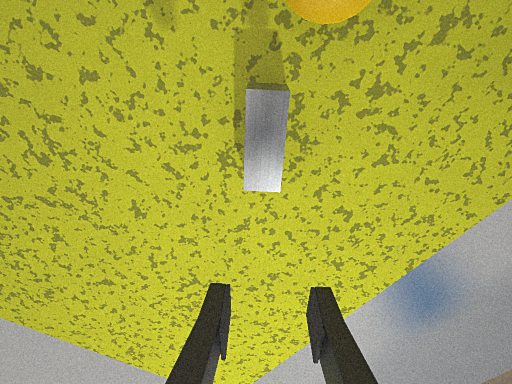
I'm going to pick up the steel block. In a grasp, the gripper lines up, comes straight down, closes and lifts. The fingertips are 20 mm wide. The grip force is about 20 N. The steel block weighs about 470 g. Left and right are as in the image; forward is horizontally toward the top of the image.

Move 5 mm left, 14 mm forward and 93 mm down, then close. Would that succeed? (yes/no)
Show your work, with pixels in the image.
Open fingertips: (236, 184) and (286, 186)
Their height above the table: 24 mm
Way in: clear.
The fingers overlap it by 6 mm from their tips.
Width at the pads: 27 mm
Once gripped, the pads press on it head-on.
Weight: about 470 g
Center of mass: (264, 138), 32 mm horizontally from the middle of where it's gripped
The pads can hold that.
Answer: yes
